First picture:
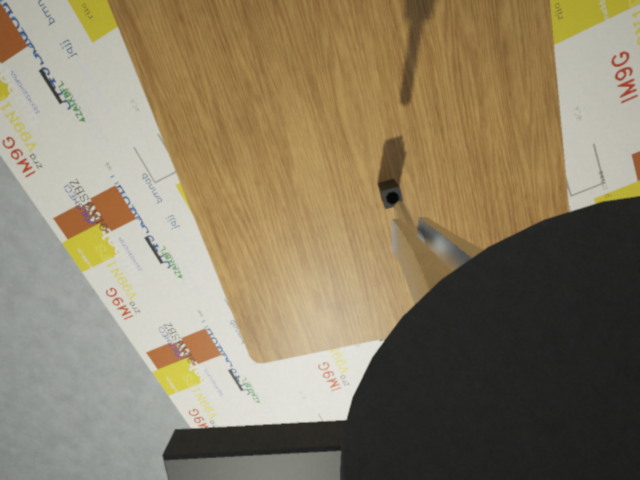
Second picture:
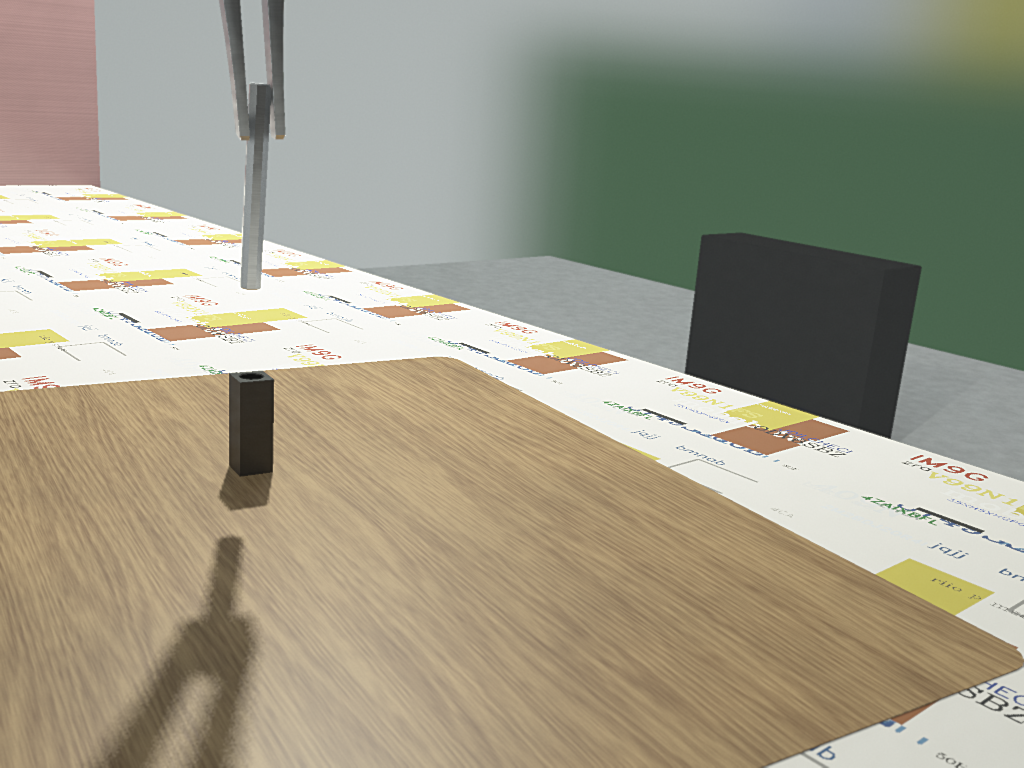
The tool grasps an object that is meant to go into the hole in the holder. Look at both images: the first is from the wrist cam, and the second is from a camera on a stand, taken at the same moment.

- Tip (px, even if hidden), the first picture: (400, 207)
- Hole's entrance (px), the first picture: (392, 198)
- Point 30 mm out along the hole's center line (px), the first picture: (397, 206)
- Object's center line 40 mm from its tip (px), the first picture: (407, 222)
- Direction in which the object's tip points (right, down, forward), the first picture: [0.12, -0.29, 0.95]
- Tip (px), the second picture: (250, 288)
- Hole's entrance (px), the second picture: (251, 376)
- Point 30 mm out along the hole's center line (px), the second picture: (251, 302)
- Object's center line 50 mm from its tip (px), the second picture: (256, 158)
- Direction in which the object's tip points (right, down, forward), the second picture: [-0.12, 0.95, 0.27]
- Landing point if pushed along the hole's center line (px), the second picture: (249, 376)
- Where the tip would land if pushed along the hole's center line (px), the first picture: (393, 196)
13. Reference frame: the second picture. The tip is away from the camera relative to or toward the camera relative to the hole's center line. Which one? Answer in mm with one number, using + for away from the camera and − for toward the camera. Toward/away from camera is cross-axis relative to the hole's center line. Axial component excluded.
-1.1
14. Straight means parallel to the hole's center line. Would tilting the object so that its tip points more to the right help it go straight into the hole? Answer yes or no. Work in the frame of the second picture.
yes
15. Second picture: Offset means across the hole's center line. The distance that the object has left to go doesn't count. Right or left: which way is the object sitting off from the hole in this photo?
left
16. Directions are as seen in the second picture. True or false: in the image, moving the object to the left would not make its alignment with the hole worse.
False
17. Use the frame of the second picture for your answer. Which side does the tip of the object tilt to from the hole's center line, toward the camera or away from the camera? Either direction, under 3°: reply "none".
none
